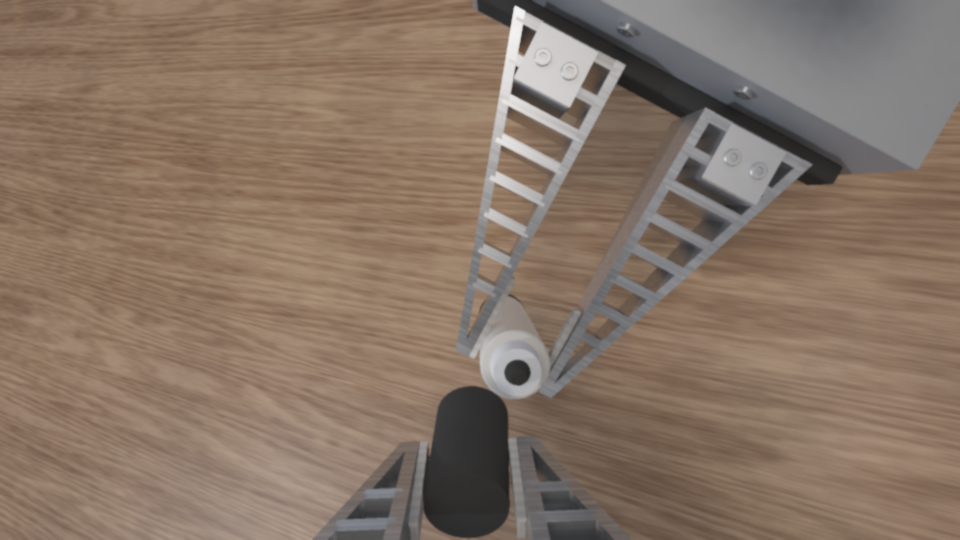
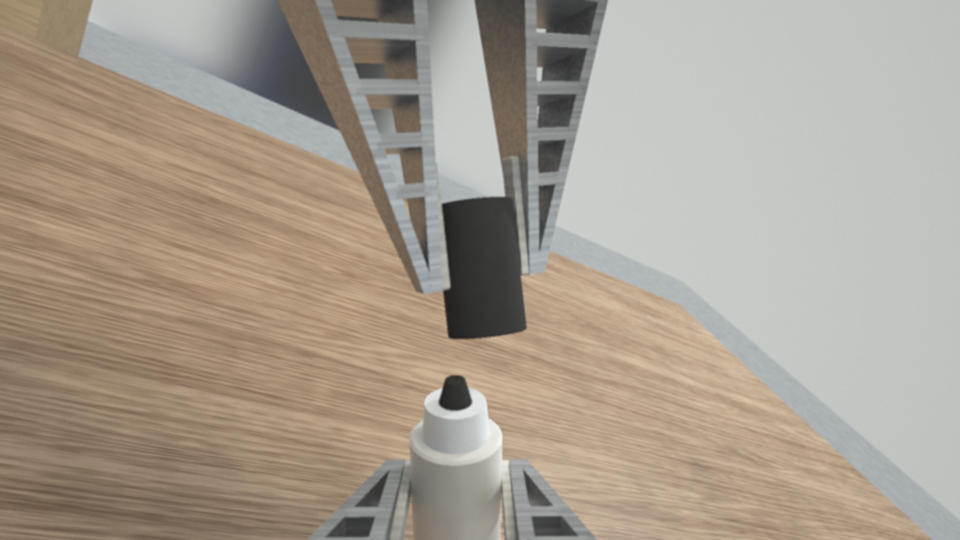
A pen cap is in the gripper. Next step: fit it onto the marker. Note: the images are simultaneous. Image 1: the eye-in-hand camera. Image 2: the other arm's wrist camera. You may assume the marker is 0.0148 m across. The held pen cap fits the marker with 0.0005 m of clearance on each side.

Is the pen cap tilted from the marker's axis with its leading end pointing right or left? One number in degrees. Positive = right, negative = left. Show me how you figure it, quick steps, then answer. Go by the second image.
Leading end at x=487, y=333
30 mm back along its center line: x=473, y=204
If it were straight, that would be at x=488, y=205
The difference has a component of 14.9 px left
At about 4.47 px/mm, that's 14.9 / 4.47 = 3.3 mm
Its tail end leans asin(3.3 / 30) = 6° that way, so its leading end points right
Answer: 6
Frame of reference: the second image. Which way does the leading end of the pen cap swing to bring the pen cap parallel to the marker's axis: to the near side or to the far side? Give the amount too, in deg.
18 degrees to the far side
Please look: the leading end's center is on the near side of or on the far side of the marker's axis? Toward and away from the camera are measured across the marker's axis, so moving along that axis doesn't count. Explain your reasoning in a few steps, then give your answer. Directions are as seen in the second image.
The second image: leading end at x=487, y=333, marker at x=455, y=379
The first image: leading end at x=472, y=414, marker at x=518, y=377
Let g be the gap along the axis, d the offset away from the second image's camera, and s the offset to the right in the second image
s ≈ 7.2 mm
In the second image it looks 10.4 mm out along the axis: 0.88 g + 0.48 d - 0.02 s = 10.4
In the first image it looks -14.1 mm across the axis (right is positive): -0.67 d - 0.74 s = -14.1
Solving: g = 4.8 mm, d = 13.1 mm
Answer: far side
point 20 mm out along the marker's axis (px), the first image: x=525, y=401
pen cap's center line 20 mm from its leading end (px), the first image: x=468, y=471
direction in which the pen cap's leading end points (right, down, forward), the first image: [0.03, -0.40, 0.91]
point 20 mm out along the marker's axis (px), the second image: x=454, y=291
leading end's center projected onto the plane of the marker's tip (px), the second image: x=487, y=352
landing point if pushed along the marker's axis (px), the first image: x=472, y=408
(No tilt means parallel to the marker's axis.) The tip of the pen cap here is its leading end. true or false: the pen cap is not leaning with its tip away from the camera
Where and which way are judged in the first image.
true
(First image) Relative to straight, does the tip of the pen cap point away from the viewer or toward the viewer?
toward
